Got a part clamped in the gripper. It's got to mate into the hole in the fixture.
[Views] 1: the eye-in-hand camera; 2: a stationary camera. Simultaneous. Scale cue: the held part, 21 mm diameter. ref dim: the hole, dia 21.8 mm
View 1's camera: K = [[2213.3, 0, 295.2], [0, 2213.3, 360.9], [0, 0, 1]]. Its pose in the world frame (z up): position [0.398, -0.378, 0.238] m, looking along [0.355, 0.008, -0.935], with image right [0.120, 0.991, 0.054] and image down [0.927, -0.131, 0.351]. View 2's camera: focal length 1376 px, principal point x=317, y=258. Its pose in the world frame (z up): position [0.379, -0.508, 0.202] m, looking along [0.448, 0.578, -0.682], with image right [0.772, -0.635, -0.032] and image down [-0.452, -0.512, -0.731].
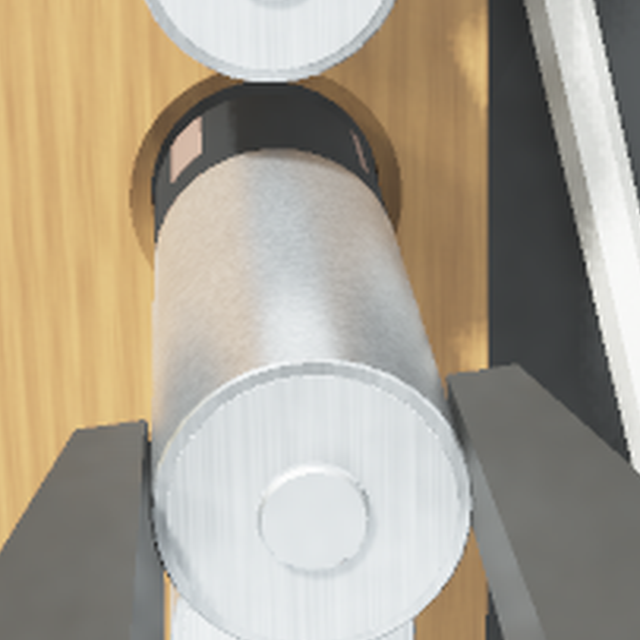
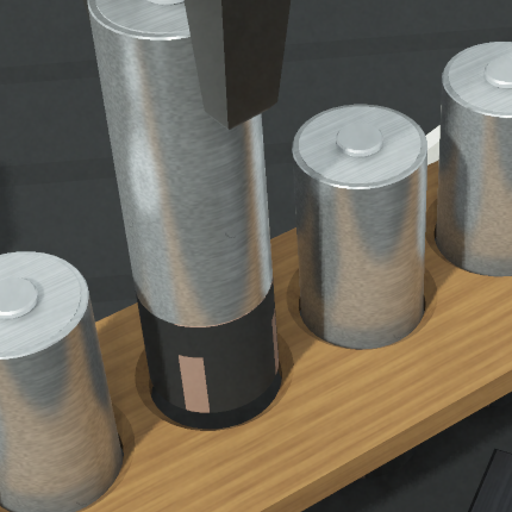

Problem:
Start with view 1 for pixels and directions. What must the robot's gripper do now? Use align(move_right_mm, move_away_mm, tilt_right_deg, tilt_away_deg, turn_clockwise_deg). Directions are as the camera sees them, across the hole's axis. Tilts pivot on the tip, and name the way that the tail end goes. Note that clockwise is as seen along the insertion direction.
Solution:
align(0.0, 0.0, 0, 0, 0)

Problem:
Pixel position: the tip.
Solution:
x=266, y=201

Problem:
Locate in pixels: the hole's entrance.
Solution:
x=266, y=198

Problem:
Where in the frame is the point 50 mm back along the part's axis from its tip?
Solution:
x=295, y=398

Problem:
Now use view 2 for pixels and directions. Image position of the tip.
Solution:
x=214, y=364

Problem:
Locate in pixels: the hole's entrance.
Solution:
x=214, y=369

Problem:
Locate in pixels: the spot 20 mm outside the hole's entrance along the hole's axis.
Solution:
x=203, y=280

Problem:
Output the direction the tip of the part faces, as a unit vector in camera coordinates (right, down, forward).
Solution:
[0.03, 0.73, 0.68]

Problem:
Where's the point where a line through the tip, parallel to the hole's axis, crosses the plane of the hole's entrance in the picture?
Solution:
x=214, y=369

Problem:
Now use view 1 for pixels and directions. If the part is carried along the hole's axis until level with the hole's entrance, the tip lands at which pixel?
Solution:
x=266, y=198
